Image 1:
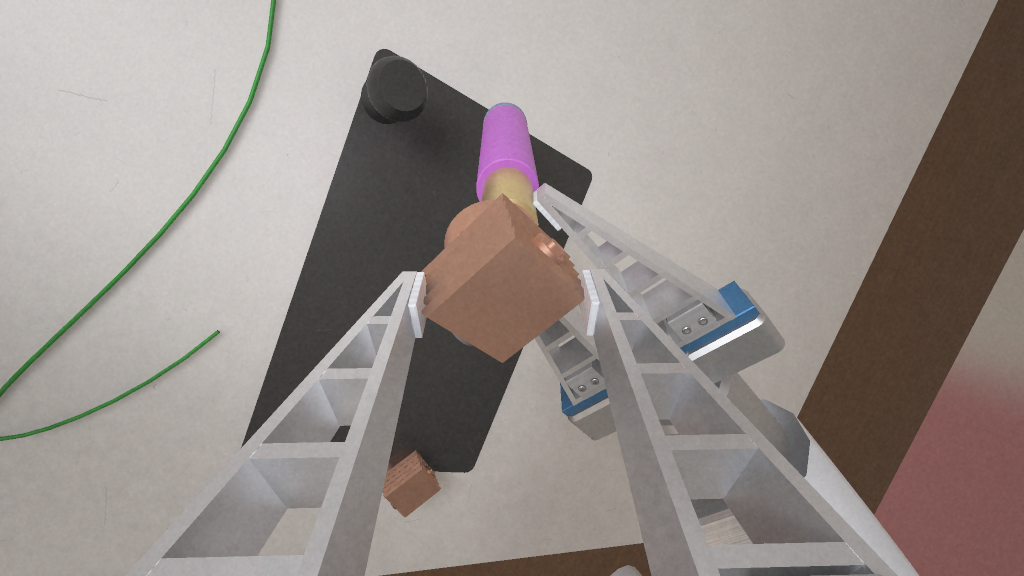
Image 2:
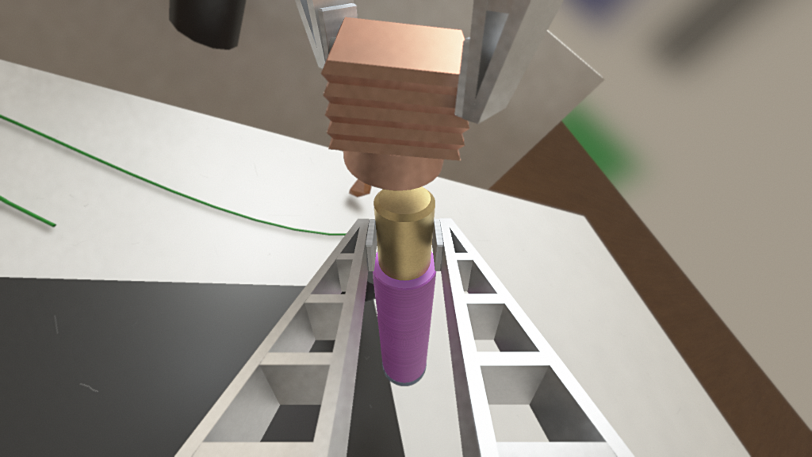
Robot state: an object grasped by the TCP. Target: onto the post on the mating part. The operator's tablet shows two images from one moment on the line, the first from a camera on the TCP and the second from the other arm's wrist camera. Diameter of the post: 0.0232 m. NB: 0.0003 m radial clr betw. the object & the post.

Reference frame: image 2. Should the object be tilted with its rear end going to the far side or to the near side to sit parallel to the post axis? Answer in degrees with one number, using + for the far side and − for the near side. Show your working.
If it were straight, the object would be seen about 59° from end-on
It's seen about 54° from end-on
Its rear end leans 59 - 54 = 5° to the near side, so its leading end points to the far side
So: 5

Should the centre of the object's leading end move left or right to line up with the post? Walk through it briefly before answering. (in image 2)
Leading end at (393,158), post at (404,197)
Gap along the axis ≈ 13.4 mm
Pushed straight on, it lands at (394,189)
Its miss has a component of 9.9 px left
Scale that way ≈ 2.66 px/mm
Offset = 9.9 / 2.66 = 3.7 mm
So: Right

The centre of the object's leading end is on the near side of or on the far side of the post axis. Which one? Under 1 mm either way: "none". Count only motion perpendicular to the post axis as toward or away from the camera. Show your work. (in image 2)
Image 2: leading end at (393,158), post at (404,197)
Image 1: leading end at (492,243), post at (509,228)
Let g be the gap along the axis, d the offset away from image 2's camera, and s the offset to the right in image 2
s ≈ -3.7 mm
In image 2 it looks 13.8 mm out along the axis: 0.79 g + 0.61 d + 0.01 s = 13.8
In image 1 it looks 5.2 mm out along the axis: 0.48 g - 0.65 d - 0.59 s = 5.2
Solving: g = 13.4 mm, d = 5.3 mm
So: Far side

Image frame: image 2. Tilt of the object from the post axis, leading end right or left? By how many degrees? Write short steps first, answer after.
Leading end at (393,158)
30 mm back along its center line: (401,69)
If it were straight, that would be at (391,65)
The difference has a component of 10.2 px right
At about 3.52 px/mm, that's 10.2 / 3.52 = 2.9 mm
Its rear end leans asin(2.9 / 30) = 6° that way, so its leading end points left
So: Left, 6°
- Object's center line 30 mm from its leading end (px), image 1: (504,293)
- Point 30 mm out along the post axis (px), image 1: (510,272)
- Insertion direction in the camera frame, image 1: [-0.02, -0.61, 0.79]
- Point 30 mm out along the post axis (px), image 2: (404,118)
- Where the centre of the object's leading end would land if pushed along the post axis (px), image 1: (493,225)
